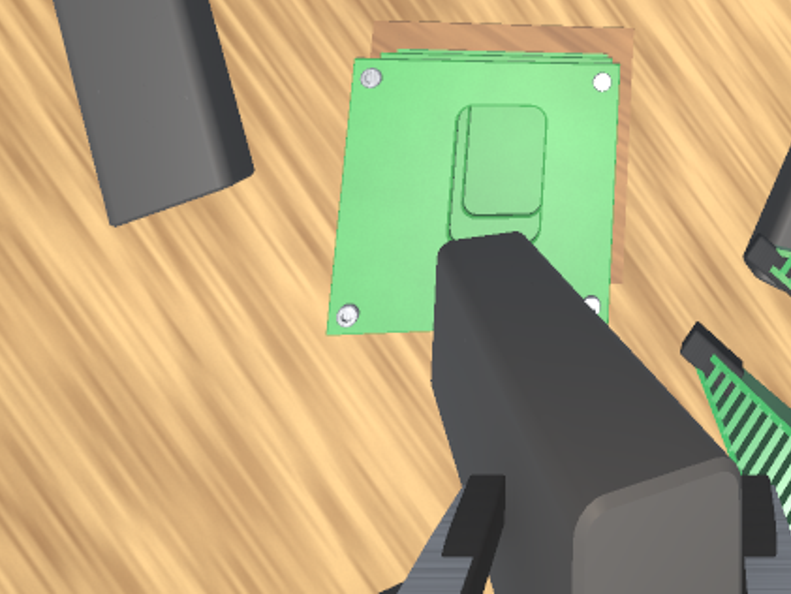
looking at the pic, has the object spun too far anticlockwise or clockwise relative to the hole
anticlockwise
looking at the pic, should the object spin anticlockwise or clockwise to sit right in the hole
clockwise
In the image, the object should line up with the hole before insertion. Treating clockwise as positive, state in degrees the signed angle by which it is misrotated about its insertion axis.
-2°
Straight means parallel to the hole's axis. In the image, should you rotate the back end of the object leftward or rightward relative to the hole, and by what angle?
Leftward, 16°
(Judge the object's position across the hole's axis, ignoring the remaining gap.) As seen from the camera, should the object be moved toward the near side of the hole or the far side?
near
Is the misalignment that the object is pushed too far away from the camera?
Yes
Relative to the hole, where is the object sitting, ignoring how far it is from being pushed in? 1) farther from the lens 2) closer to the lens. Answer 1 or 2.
1
